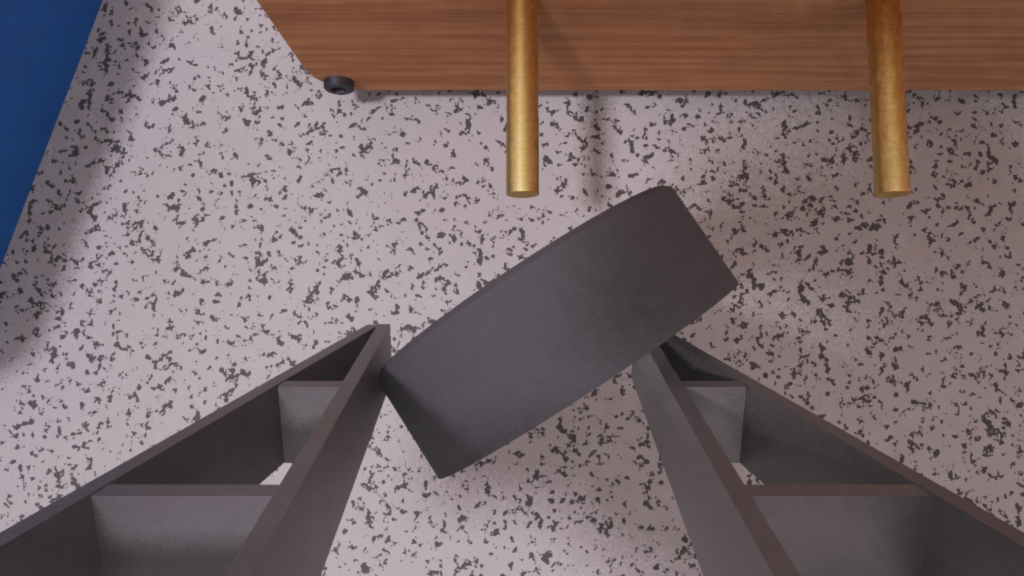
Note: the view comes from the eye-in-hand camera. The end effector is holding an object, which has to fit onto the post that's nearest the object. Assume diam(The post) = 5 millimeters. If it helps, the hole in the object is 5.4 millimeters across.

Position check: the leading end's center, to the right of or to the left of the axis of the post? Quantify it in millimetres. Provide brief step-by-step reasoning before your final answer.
Leading end at [523, 283], post at [522, 194]
Gap along the axis ≈ 13.9 mm
Pushed straight on, it lands at [523, 190]
Its miss has a component of 1.0 px right
Scale that way ≈ 6.65 px/mm
Offset = 1.0 / 6.65 = 0.2 mm
Answer: 0.2 mm right

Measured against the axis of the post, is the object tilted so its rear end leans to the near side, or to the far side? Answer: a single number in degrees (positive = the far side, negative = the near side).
0

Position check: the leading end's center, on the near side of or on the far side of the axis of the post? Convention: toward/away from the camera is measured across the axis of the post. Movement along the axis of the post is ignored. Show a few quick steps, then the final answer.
Leading end at [523, 283], post at [522, 194]
Gap along the axis ≈ 13.9 mm
Pushed straight on, it lands at [523, 190]
Its miss has a component of 4.3 px to the near side
Scale that way ≈ 1.49 px/mm
Offset = 4.3 / 1.49 = 2.9 mm
Answer: near side
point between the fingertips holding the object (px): [512, 351]
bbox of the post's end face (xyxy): [506, 190, 538, 198]
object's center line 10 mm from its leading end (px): [561, 340]
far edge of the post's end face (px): [522, 198]
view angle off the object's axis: 85°
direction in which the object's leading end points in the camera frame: [-0.55, -0.83, 0.10]
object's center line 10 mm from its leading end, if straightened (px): [523, 351]
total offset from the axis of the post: 2.9 mm
